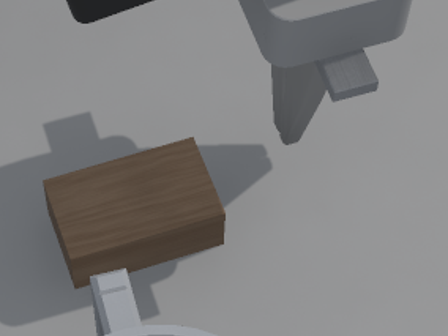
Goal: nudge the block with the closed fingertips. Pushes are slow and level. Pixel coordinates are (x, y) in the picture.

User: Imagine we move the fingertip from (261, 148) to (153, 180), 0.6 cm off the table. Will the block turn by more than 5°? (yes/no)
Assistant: yes
